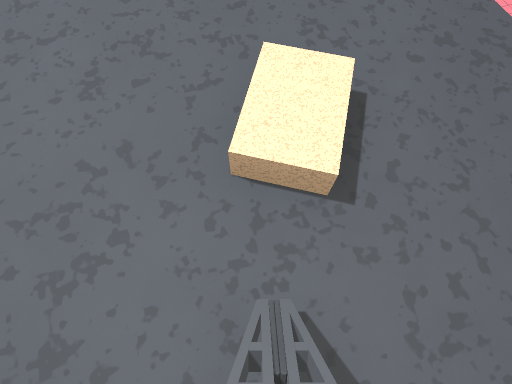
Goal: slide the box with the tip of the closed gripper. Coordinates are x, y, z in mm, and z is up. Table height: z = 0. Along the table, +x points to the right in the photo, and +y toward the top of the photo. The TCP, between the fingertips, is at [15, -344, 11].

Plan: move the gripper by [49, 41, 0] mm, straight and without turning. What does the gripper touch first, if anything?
Nothing
